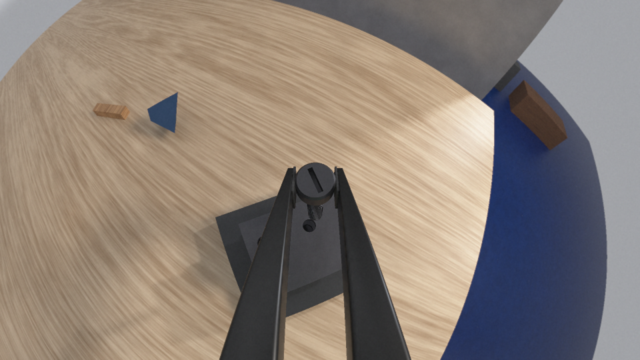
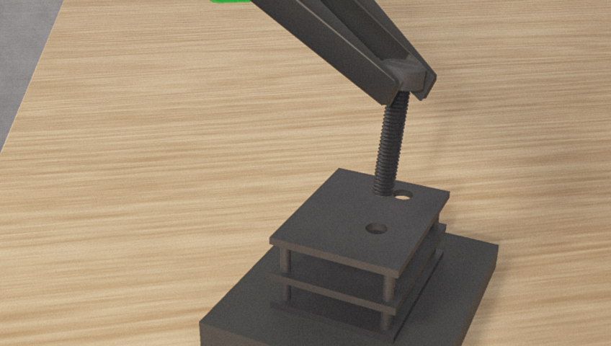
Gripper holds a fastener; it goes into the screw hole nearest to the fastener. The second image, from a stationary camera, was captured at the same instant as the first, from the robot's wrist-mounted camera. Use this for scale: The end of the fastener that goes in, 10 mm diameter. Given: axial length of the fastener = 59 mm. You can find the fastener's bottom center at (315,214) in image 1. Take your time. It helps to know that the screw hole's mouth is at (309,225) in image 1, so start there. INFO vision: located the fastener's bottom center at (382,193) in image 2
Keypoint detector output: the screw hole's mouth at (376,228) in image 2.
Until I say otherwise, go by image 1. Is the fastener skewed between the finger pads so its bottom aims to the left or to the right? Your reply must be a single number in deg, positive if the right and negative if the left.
0
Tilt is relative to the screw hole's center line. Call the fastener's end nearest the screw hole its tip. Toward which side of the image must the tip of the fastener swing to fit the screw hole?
Left
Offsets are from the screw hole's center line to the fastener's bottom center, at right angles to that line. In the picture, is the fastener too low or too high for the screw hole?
It's too high in the picture.
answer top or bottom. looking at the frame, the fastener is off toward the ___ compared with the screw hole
top
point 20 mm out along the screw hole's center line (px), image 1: (312,219)
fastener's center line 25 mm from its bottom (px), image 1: (315,202)
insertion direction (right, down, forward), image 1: [-0.13, 0.39, 0.91]
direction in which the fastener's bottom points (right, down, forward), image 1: [0.00, 0.40, 0.92]
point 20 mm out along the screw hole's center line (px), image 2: (378,189)
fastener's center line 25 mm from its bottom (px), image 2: (390,140)
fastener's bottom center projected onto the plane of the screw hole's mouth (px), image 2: (379,233)
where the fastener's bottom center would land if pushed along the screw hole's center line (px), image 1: (311,220)
